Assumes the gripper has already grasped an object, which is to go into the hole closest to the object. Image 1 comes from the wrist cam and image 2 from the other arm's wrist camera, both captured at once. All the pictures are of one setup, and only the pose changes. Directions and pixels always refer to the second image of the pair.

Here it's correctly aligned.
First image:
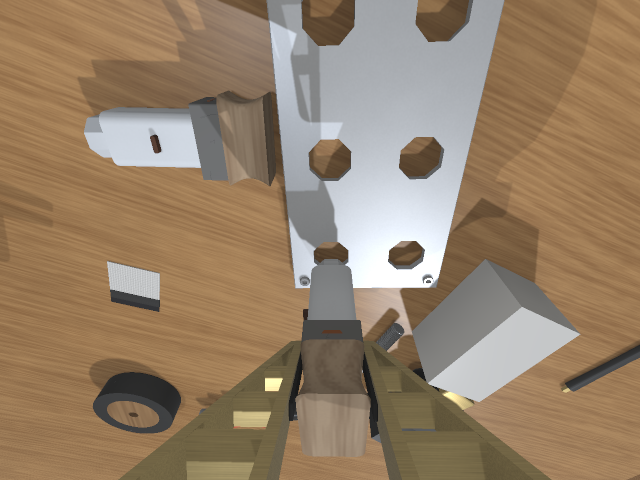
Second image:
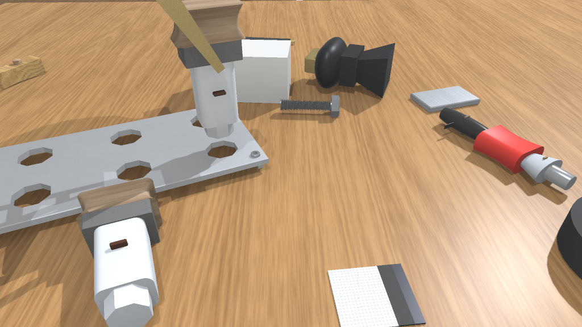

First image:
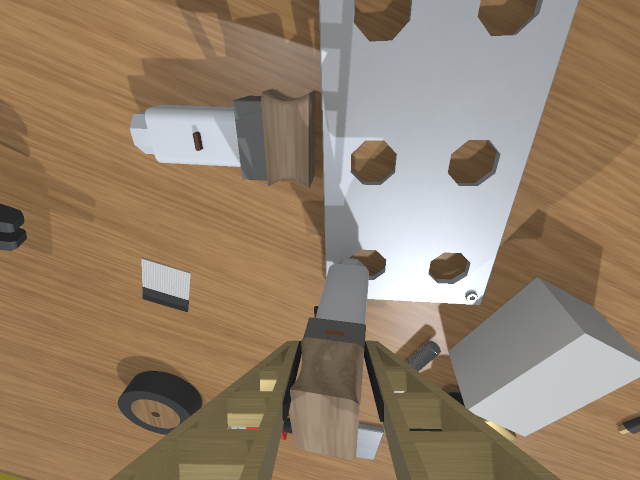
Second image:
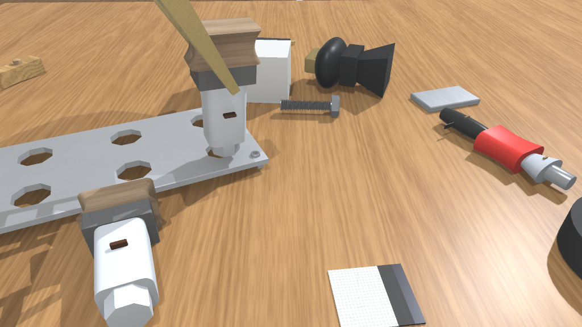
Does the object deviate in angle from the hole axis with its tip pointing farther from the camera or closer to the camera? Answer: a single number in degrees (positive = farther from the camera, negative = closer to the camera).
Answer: 4
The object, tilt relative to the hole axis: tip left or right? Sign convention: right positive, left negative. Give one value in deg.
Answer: -4
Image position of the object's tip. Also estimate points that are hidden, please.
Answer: (225, 148)

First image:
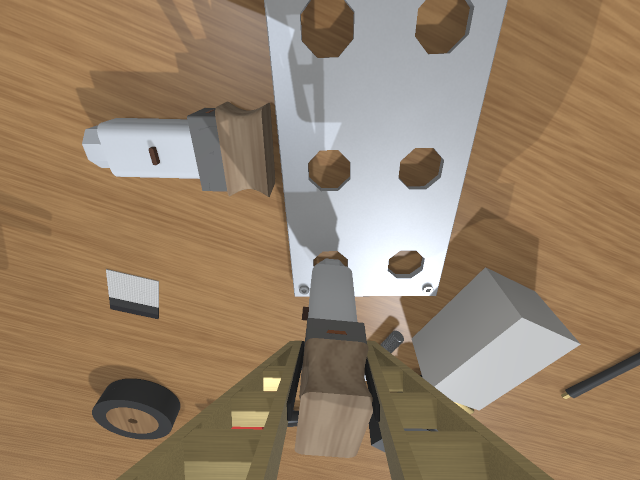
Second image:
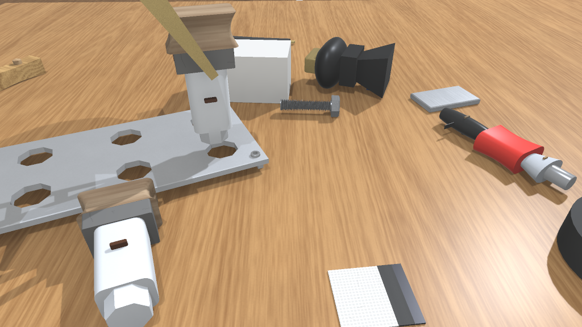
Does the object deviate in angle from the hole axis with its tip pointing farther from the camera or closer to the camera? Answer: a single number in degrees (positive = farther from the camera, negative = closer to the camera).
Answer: 0
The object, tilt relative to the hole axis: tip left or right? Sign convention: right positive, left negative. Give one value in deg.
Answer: 0
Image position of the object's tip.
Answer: (214, 137)

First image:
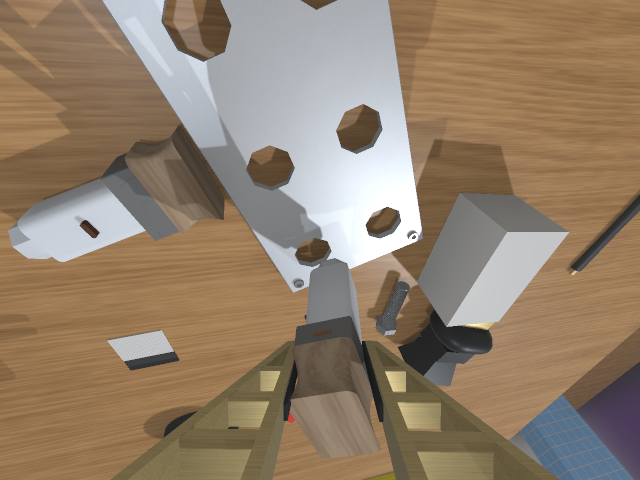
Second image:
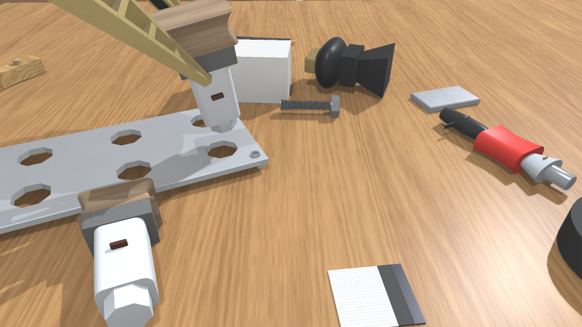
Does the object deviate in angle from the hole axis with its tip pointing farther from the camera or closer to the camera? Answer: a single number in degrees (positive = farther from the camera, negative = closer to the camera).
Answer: 13
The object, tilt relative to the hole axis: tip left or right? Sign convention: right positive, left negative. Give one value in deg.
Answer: 7
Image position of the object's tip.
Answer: (223, 123)

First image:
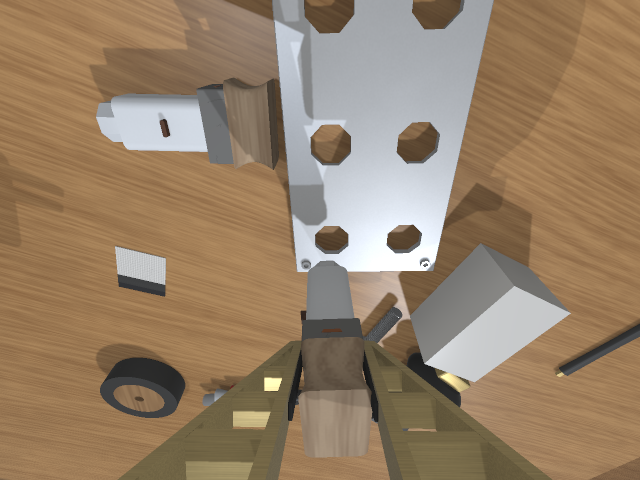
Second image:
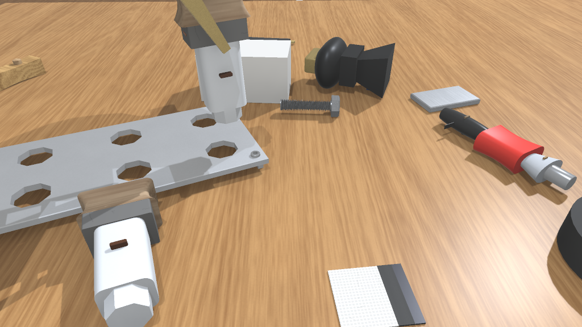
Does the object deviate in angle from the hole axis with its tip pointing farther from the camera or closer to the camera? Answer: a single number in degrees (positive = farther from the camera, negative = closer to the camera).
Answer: -2
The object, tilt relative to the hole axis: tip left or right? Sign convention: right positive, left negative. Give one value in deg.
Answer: 2
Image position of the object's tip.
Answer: (227, 117)
